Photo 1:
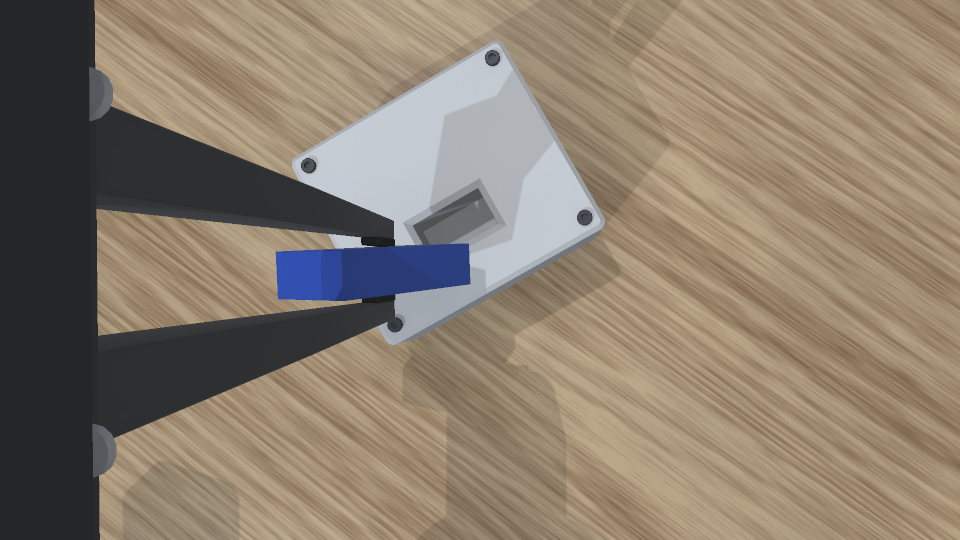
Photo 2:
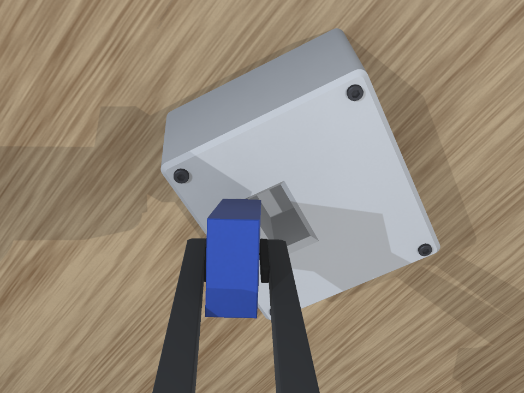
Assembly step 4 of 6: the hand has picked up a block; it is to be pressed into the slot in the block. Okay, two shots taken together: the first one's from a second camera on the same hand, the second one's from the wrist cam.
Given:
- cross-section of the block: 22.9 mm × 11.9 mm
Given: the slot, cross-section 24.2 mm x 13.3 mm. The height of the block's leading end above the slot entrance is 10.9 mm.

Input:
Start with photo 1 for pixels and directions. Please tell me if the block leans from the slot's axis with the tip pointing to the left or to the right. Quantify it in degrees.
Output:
right, 29°
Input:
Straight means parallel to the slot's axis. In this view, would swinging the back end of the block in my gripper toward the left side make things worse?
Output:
Yes
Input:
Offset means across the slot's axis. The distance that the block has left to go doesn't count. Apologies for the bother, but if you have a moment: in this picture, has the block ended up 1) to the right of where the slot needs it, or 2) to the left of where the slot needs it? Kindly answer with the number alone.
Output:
2
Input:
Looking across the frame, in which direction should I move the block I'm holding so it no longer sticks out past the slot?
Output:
To the right.
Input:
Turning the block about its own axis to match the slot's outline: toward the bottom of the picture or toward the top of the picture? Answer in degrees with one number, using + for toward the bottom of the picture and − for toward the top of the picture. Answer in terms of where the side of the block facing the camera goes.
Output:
-29
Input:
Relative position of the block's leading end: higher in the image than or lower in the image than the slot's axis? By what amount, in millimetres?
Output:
lower, 13.2 mm
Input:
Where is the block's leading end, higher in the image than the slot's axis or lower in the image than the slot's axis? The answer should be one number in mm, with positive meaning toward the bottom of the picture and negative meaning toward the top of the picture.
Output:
+13.2
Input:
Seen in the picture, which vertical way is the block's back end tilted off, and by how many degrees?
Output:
Down, 6°
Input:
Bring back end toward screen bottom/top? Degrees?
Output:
Toward screen top, 6°
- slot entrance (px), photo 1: (454, 224)
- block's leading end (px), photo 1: (439, 264)
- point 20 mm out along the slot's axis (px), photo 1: (445, 216)
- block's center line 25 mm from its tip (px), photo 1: (382, 269)
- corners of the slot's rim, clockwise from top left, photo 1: (411, 224), (477, 186), (498, 223), (431, 261)
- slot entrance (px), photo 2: (278, 222)
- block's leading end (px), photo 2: (241, 235)
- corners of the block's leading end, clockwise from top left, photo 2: (222, 198), (261, 199), (259, 271), (221, 270)
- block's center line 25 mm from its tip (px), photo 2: (237, 248)
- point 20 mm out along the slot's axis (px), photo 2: (285, 261)
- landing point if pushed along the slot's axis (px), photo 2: (239, 215)
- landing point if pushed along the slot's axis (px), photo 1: (444, 266)
